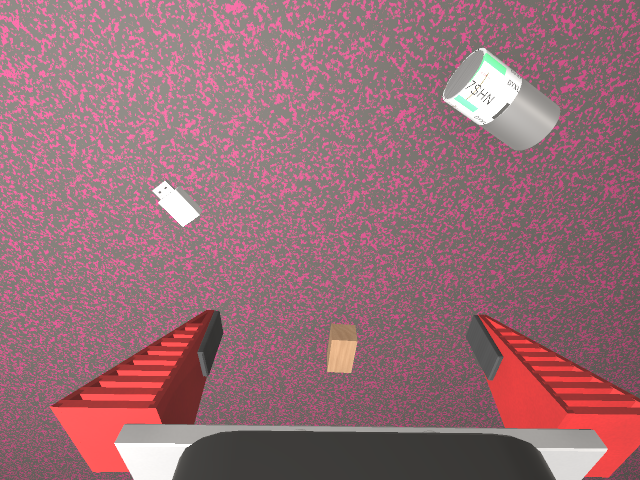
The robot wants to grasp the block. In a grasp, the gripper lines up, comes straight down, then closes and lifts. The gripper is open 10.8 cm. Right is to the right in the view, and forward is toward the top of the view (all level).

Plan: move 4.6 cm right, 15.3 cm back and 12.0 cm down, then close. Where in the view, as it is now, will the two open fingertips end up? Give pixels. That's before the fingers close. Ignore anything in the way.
[323, 347] and [431, 349]

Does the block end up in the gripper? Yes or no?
Yes

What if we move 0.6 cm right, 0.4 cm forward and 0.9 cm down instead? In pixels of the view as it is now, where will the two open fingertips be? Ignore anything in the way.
[238, 301] and [475, 305]

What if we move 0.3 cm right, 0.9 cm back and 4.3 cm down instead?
[250, 278] and [439, 281]

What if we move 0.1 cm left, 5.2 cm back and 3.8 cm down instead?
[249, 338] and [422, 341]

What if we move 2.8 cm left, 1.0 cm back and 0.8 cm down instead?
[169, 325] and [398, 328]

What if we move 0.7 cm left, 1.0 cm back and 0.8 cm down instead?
[214, 325] and [441, 329]

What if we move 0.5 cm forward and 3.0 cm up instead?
[196, 373] and [506, 378]

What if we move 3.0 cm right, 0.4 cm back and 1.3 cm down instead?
[293, 307] and [517, 311]

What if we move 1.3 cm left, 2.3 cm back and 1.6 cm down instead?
[212, 331] and [421, 334]
